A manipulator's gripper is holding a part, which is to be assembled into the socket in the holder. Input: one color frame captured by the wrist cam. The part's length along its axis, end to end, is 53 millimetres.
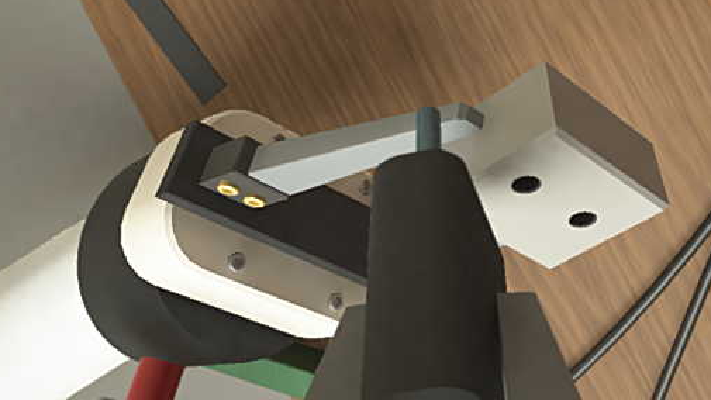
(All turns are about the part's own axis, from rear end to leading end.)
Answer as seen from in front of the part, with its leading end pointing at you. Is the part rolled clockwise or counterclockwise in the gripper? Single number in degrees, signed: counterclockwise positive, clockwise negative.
-12
